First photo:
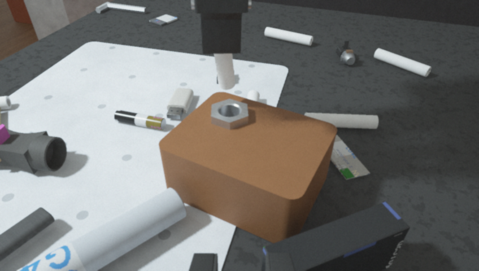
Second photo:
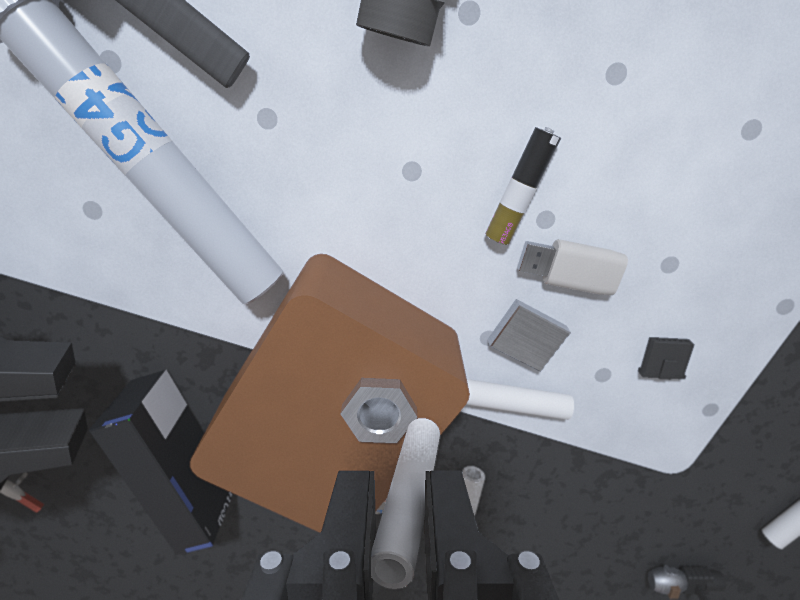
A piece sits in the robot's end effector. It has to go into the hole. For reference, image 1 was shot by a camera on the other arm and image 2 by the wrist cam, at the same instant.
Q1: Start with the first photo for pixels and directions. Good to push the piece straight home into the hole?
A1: No. Tilt the piece's rear end 5° right and 10° away from the camera, pivoting on its leading end. Move the piece 1.4 mm right and 15.7 mm towards the camera. Then guide it straight in.

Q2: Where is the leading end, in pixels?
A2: [227, 84]

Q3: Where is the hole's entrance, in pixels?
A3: [229, 110]

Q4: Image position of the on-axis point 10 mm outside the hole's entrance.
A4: [229, 97]

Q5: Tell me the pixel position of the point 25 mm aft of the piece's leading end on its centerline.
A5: [223, 54]

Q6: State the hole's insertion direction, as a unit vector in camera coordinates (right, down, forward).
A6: [-0.01, 0.77, 0.63]

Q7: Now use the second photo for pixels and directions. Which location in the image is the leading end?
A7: [423, 432]

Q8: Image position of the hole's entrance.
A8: [379, 415]

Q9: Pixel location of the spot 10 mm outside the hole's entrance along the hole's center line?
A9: [378, 433]

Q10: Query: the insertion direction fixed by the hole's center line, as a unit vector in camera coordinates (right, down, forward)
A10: [0.00, -0.41, 0.91]

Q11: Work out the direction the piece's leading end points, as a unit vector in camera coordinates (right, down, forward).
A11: [0.17, -0.32, 0.93]

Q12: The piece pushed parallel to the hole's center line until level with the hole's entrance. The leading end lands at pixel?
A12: [422, 414]

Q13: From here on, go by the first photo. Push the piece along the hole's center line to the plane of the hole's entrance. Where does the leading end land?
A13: [227, 97]

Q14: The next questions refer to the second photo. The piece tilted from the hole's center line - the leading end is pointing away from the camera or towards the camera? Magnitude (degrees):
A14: Away, 5°

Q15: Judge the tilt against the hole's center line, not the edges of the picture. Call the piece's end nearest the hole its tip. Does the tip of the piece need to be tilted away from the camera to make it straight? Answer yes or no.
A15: no
